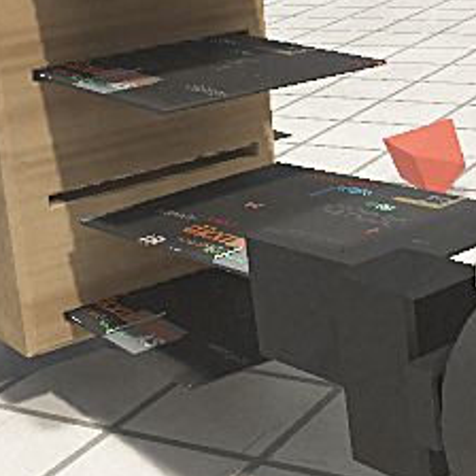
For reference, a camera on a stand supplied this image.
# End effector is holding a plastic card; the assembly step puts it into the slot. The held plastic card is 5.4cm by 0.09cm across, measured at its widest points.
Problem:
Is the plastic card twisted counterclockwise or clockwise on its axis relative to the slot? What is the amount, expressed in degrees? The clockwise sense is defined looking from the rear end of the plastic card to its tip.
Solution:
1.3 degrees counterclockwise

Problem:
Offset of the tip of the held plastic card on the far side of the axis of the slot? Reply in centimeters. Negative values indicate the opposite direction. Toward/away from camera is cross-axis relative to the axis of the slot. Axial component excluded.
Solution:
0.19

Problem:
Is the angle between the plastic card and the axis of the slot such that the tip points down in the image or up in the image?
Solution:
Down

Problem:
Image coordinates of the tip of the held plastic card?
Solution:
[183, 191]

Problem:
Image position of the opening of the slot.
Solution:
[158, 174]

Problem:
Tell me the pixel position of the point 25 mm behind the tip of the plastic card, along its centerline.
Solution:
[247, 206]

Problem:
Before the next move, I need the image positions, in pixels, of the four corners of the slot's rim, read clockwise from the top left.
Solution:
[50, 196], [255, 145], [256, 154], [51, 206]

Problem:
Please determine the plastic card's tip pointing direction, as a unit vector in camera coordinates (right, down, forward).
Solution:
[-0.61, -0.16, 0.78]

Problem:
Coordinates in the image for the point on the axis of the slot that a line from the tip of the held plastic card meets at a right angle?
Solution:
[179, 181]

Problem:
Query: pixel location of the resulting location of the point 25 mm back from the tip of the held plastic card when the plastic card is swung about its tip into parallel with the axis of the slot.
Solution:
[246, 214]

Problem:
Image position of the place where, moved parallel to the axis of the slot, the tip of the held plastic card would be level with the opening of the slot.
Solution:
[162, 183]
